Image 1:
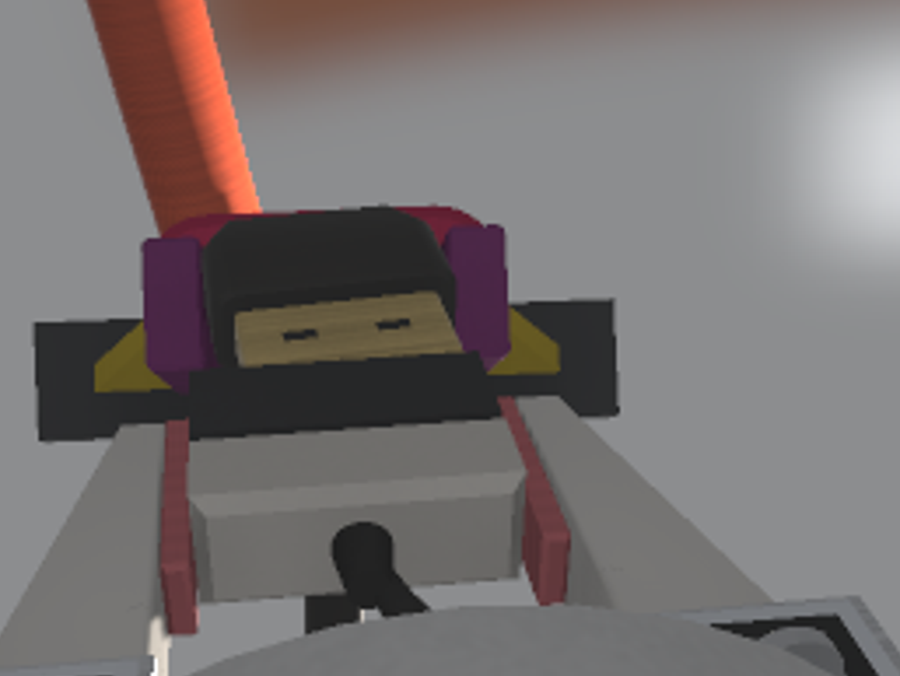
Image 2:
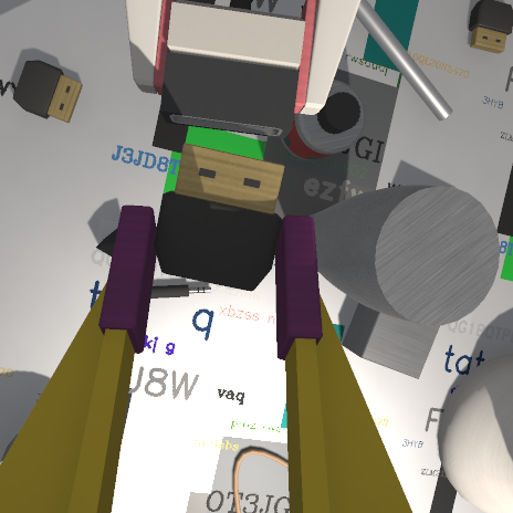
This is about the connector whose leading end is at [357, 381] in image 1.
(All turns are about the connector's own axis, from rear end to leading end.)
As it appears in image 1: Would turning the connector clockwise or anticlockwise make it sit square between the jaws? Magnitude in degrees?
1° anticlockwise
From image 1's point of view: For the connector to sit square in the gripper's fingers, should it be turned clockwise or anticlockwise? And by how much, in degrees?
1° anticlockwise
